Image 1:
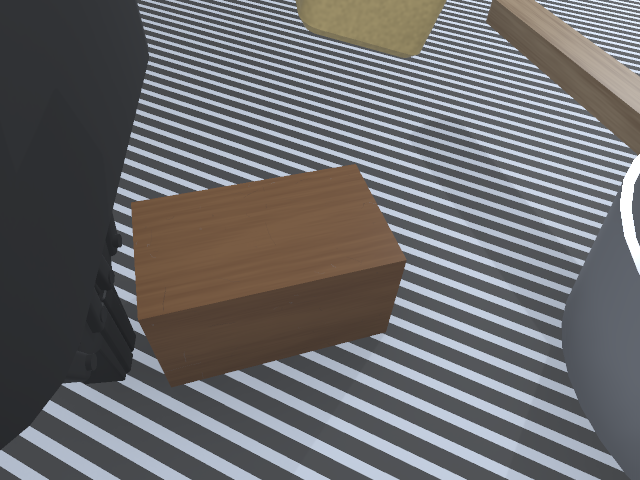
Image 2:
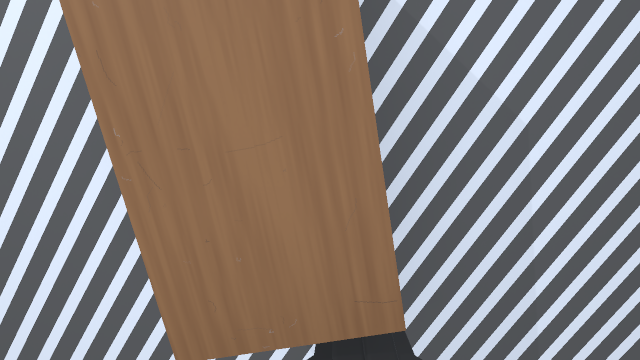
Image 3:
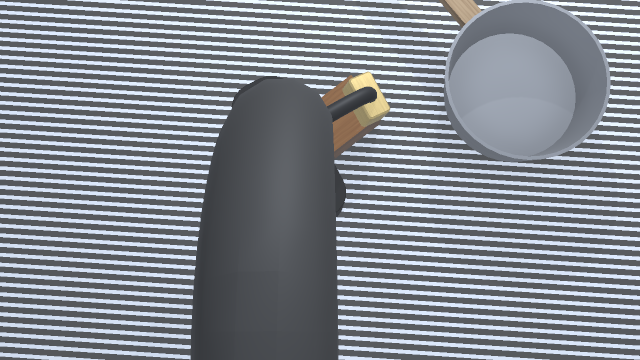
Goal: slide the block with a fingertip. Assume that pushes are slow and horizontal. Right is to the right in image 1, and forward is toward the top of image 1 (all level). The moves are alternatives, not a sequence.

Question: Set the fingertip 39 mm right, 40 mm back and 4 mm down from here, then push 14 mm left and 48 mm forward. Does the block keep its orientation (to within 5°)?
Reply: No

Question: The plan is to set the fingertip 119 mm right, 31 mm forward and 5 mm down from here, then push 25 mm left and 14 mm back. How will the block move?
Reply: It slides, and turns clockwise by about 10° (seen from above).

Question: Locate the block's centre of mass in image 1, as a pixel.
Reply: (266, 271)

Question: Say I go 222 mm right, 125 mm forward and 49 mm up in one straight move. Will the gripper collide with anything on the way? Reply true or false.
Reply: true

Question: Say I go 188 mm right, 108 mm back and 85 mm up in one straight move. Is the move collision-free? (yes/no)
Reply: no
